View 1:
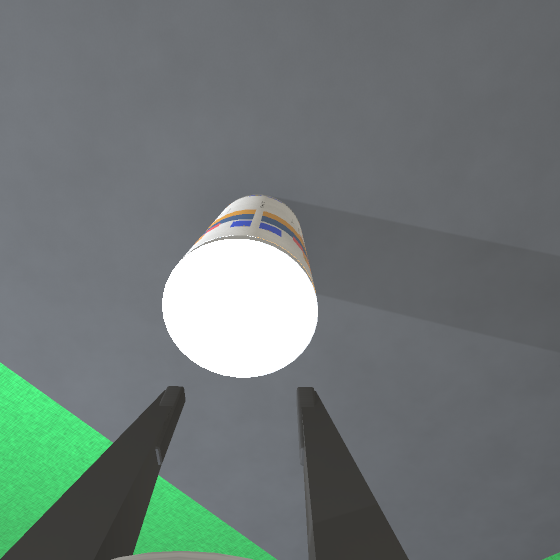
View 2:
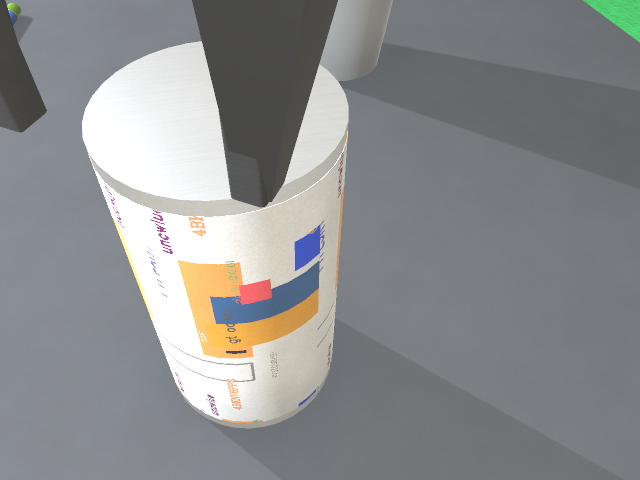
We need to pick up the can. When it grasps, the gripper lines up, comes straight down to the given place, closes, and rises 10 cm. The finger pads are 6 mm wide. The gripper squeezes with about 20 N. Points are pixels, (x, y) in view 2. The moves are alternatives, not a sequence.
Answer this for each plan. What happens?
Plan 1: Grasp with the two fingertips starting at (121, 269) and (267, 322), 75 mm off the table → A finger hits the can on the way in.
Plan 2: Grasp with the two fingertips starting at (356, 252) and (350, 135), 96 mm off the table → It slips out as the fingers close.
